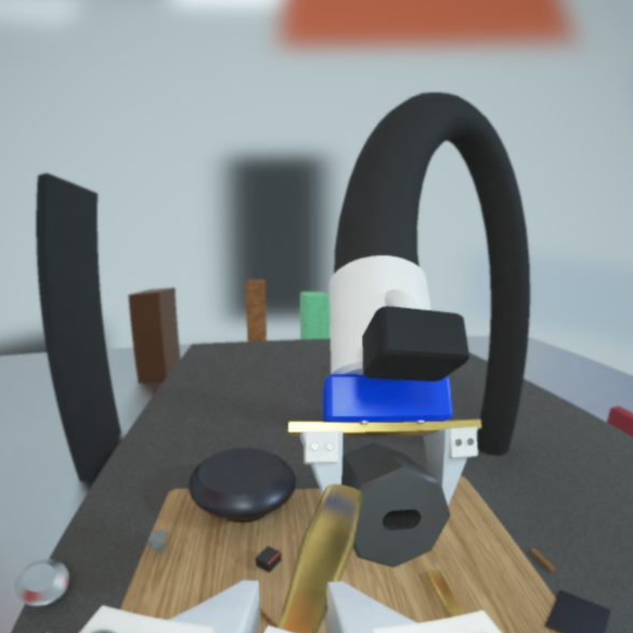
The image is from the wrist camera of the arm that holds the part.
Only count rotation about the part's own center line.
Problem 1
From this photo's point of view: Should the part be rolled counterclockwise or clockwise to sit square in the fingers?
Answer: counterclockwise

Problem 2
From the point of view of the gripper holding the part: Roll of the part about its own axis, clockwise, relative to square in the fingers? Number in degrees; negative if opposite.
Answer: 10

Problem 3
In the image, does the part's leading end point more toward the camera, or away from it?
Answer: away

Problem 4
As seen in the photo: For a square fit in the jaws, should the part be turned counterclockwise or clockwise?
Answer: counterclockwise

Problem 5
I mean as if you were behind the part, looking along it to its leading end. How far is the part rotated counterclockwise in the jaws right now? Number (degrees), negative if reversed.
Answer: -10
